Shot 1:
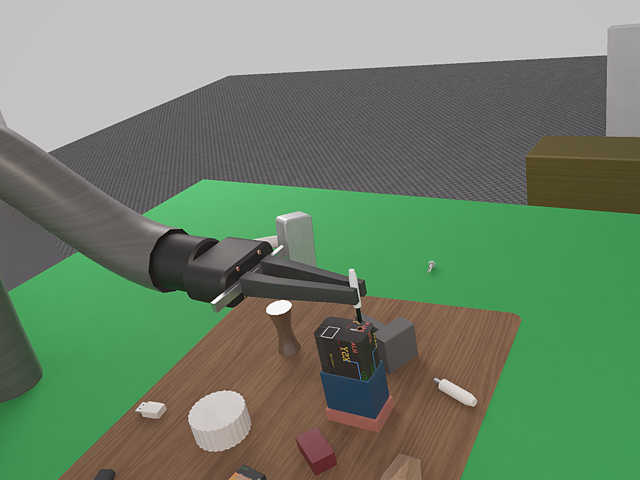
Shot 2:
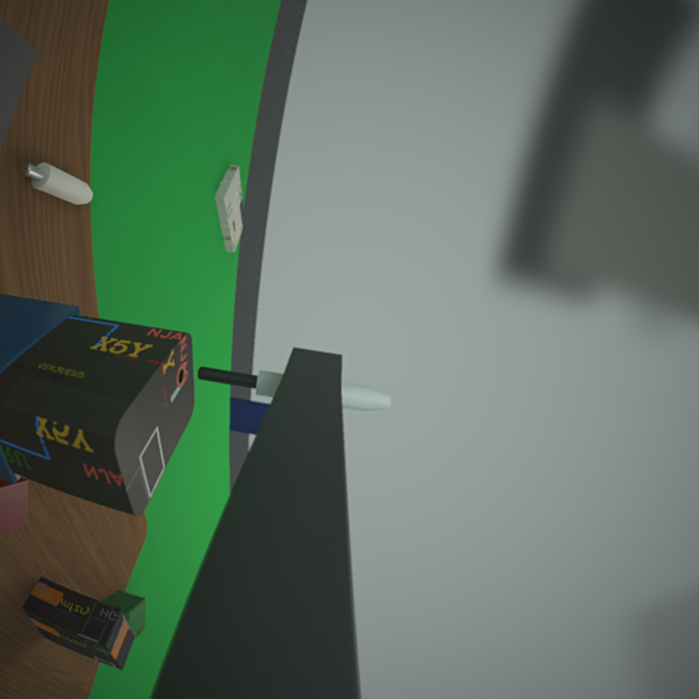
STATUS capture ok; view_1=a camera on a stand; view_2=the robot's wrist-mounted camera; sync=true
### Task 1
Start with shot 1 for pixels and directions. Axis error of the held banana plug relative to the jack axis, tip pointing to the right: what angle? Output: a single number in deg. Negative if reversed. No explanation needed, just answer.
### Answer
-1

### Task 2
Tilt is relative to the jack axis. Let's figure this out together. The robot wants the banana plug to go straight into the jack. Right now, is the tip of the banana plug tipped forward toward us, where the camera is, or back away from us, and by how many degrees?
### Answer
Back away from us, 2 degrees.

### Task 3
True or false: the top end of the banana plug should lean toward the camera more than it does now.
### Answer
False

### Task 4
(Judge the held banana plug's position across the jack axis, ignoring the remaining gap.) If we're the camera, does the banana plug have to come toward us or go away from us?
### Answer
toward us
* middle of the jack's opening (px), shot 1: (360, 328)
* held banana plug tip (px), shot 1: (360, 322)
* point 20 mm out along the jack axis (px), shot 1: (356, 310)
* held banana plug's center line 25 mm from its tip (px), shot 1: (356, 299)
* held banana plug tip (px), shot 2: (198, 372)
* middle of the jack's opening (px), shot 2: (181, 376)
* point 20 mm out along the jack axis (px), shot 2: (244, 387)
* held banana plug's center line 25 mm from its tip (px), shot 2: (282, 386)
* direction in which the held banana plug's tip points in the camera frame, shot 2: [-0.98, -0.15, -0.11]
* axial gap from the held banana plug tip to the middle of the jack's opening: 5.8 mm
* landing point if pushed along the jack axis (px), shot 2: (180, 369)
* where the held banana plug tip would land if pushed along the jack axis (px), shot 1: (361, 327)
